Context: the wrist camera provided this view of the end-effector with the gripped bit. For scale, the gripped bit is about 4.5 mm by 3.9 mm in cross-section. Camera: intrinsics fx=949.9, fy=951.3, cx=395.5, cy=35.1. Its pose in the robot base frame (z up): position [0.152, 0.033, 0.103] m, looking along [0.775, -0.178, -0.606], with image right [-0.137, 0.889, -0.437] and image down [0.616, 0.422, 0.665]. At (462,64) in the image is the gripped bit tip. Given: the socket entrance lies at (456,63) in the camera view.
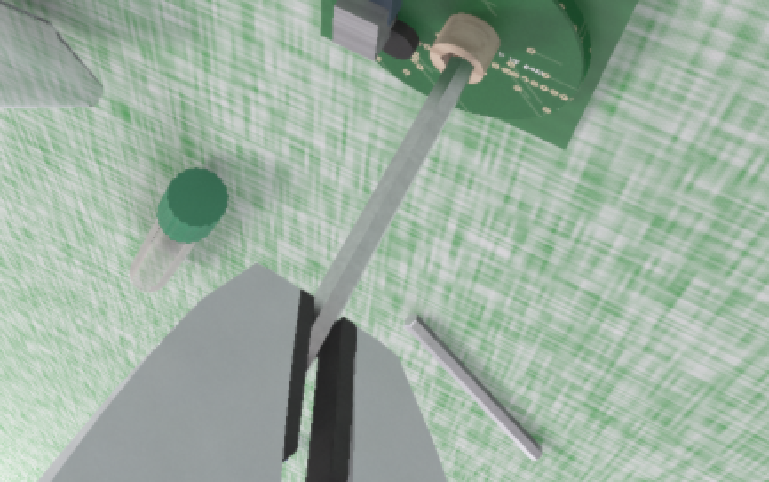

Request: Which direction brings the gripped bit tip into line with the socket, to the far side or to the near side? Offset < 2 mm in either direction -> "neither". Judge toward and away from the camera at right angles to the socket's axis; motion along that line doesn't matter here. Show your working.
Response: Leading end at (462,64), socket at (456,63)
Gap along the axis ≈ 1.3 mm
Pushed straight in, it lands at (466,58)
Its miss has a component of 10.0 px to the near side
Scale that way ≈ 3.49 px/mm
Offset = 10.0 / 3.49 = 2.9 mm
So: Far side
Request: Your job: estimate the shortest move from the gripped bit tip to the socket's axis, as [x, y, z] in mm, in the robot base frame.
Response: [2.7, -1.2, -0.3]
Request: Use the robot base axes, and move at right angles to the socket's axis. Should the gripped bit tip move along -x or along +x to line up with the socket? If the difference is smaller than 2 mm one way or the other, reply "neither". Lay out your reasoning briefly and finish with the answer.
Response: Move right ≈ -0.9 mm, along [0.12, 0.99, -0.01]
Move to the far side ≈ 2.9 mm, along [0.99, -0.12, -0.10]
x: -0.9 × 0.12 + 2.9 × 0.99 = 2.8 mm
So: +x
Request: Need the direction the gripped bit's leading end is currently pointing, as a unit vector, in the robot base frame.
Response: [-0.08, 0.00, -1.00]
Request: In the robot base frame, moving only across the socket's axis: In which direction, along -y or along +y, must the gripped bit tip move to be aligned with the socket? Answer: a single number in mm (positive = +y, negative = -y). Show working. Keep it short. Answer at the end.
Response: Move right ≈ -0.9 mm, along [0.12, 0.99, -0.01]
Move to the far side ≈ 2.9 mm, along [0.99, -0.12, -0.10]
y: -0.9 × 0.99 + 2.9 × -0.12 = -1.2 mm
So: -1.2
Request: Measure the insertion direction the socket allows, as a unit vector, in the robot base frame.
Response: [-0.10, 0.00, -1.00]
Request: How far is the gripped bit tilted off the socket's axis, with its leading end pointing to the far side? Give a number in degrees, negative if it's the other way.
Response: 1
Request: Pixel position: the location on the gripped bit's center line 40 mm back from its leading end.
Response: (336,289)
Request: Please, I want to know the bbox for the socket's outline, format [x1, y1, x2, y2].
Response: [441, 52, 471, 75]
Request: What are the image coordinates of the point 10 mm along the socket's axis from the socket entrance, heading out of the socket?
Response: (428,113)
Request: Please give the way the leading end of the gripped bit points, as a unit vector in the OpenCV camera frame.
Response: [0.45, -0.71, 0.54]
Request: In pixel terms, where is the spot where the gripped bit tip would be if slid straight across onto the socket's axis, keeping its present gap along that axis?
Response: (452,70)
